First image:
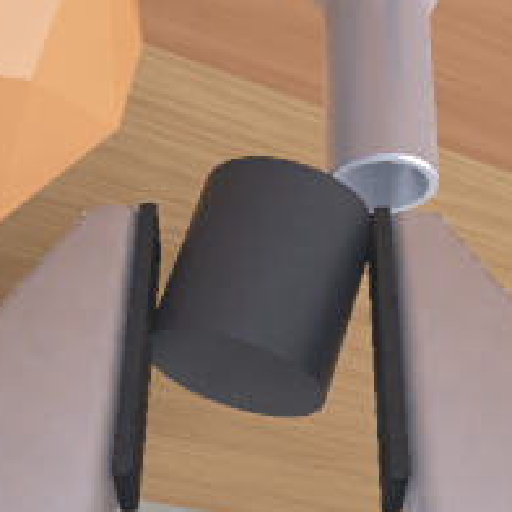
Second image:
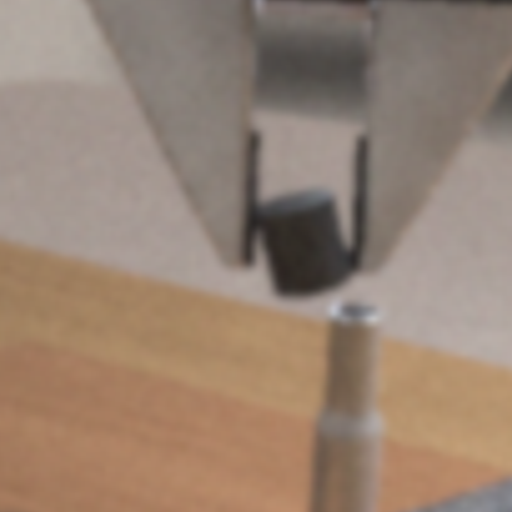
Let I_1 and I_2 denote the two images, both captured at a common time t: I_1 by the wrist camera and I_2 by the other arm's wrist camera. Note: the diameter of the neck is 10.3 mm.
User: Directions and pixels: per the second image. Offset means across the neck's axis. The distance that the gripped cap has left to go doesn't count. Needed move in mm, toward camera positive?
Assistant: 2 mm
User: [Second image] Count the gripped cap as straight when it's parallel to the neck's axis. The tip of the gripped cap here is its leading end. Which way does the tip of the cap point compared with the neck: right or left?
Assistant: Right
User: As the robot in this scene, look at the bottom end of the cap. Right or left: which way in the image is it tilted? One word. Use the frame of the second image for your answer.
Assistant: right
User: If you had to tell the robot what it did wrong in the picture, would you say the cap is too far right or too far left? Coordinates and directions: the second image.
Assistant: I'd say it's too far left.
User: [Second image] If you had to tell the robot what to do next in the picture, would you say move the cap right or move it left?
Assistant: I'd say move it right.
